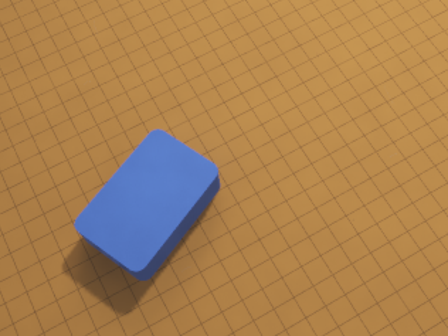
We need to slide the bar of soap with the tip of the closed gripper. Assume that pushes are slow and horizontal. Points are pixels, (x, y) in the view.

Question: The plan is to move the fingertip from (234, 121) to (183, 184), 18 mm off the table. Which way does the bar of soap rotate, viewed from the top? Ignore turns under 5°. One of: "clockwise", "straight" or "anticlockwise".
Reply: clockwise
